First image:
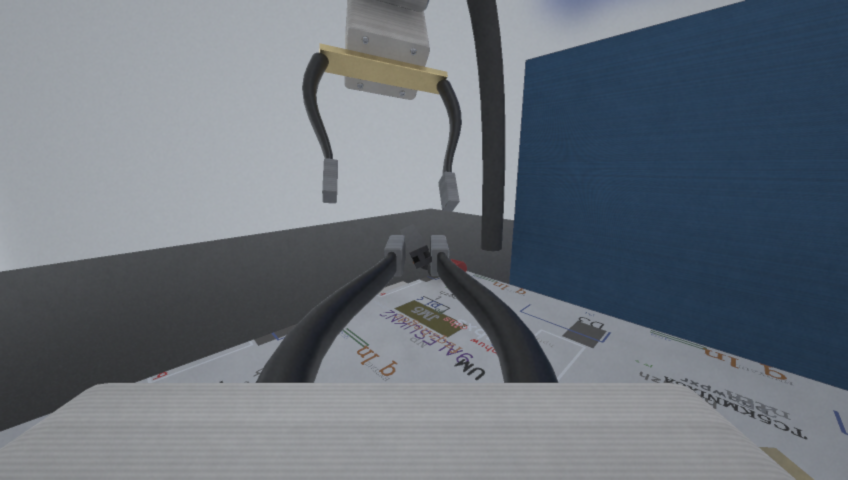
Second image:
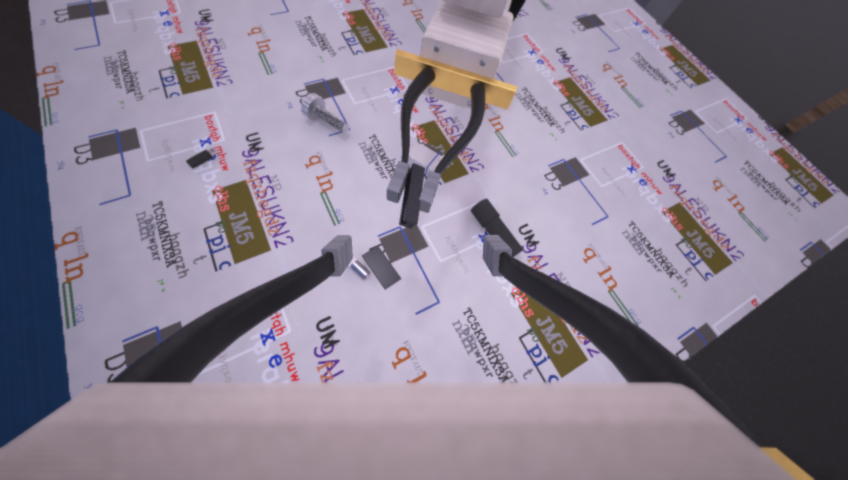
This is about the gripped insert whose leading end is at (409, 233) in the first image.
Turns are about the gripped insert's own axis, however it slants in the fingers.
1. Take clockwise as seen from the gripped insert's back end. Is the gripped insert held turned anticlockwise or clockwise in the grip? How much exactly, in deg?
22° anticlockwise
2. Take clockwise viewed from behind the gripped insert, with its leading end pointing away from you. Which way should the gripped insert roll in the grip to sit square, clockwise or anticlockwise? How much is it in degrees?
22° clockwise
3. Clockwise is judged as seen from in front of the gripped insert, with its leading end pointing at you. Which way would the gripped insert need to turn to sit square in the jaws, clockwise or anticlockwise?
Anticlockwise
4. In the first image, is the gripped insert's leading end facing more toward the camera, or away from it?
Away
